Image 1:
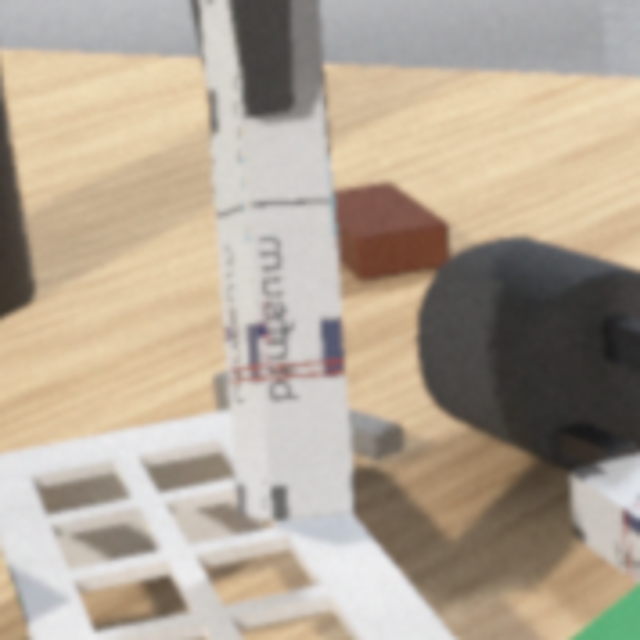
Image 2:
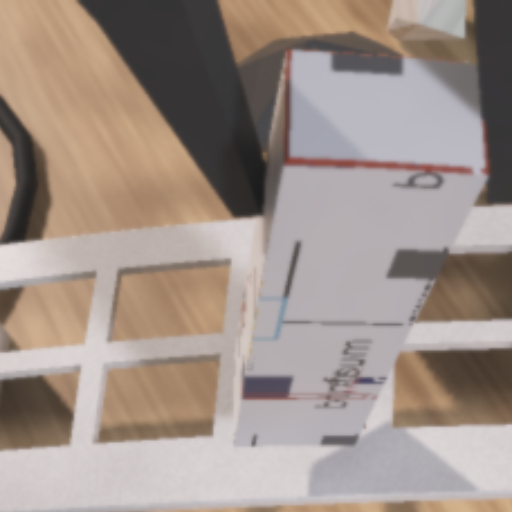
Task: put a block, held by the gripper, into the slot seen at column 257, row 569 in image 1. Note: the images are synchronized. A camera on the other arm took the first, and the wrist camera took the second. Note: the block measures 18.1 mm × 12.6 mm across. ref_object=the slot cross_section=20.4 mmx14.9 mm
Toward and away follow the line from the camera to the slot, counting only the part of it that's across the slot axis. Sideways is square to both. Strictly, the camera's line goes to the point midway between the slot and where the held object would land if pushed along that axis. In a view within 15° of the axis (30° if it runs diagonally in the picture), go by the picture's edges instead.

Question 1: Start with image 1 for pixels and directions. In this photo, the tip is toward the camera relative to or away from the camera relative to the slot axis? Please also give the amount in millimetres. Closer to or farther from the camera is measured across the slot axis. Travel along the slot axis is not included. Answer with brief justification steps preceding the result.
Image 1: tip at (295, 515), slot at (257, 569)
Image 2: tip at (293, 407), slot at (303, 389)
Let g be the gap along the axis, d the offset away from image 1's camera, and s the offset to the right in image 1
s ≈ 6.6 mm
In image 1 it looks 7.2 mm out along the axis: 0.92 g + 0.4 d = 7.2
In image 2 it looks -2.3 mm across the axis (right is positive): 0.84 d - 0.55 s = -2.3
Solving: g = 7.1 mm, d = 1.6 mm
So: away, 1.6 mm
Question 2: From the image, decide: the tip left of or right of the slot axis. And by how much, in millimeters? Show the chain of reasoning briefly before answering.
Tip at (295, 515), slot at (257, 569)
Gap along the axis ≈ 7.2 mm
Pushed straight in, it lands at (300, 559)
Its miss has a component of 44.8 px right
Scale that way ≈ 6.74 px/mm
Offset = 44.8 / 6.74 = 6.6 mm
So: right, 6.6 mm
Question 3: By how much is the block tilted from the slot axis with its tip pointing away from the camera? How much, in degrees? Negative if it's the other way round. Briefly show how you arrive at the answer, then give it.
If it were straight, the block would be seen about 68° from end-on
It's seen about 86° from end-on
Its tail end leans 86 - 68 = 18° away from the camera, so its tip points toward the camera
So: -18
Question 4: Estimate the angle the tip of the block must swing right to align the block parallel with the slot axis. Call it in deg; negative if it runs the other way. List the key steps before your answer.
Tip at (295, 515)
50 mm back along its center line: (271, 174)
If it were straight, that would be at (255, 182)
The difference has a component of 18.4 px right
At about 7.02 px/mm, that's 18.4 / 7.02 = 2.6 mm
Its tail end leans asin(2.6 / 50) = 3° that way, so its tip points left
So: 3
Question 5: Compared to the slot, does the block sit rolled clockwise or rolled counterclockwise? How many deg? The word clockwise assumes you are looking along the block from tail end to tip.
counterclockwise, 4°
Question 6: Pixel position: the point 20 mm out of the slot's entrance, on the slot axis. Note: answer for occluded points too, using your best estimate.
(240, 443)
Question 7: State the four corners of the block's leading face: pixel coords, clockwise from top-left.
(241, 515), (315, 509), (352, 514), (274, 521)
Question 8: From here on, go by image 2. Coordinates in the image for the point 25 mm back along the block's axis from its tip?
(312, 341)
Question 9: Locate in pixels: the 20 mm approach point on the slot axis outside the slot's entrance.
(278, 324)
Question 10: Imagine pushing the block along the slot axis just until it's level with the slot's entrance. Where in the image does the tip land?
(302, 428)
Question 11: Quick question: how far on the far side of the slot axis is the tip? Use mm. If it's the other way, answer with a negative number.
-6.4
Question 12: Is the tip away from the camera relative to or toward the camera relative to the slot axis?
toward
